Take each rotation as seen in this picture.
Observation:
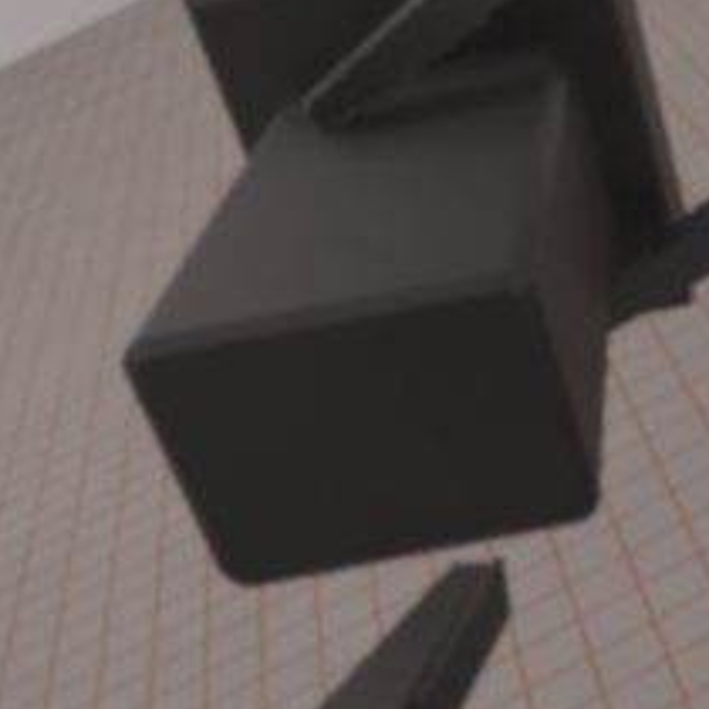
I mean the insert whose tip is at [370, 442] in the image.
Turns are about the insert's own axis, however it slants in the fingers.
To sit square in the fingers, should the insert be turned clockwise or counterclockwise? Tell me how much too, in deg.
20° counterclockwise

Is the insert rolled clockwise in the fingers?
yes
